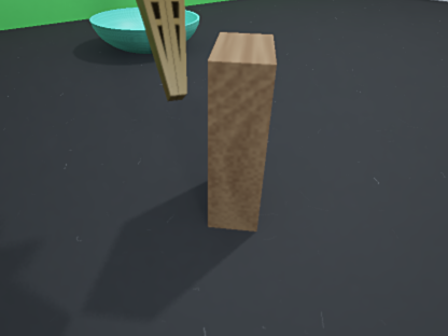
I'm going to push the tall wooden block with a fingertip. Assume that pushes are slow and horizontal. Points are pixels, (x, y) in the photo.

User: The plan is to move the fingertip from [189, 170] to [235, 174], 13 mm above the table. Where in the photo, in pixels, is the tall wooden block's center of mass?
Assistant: [239, 135]

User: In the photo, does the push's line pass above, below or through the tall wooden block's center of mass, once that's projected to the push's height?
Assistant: Above it

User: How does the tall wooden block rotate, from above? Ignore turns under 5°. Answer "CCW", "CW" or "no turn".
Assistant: CW
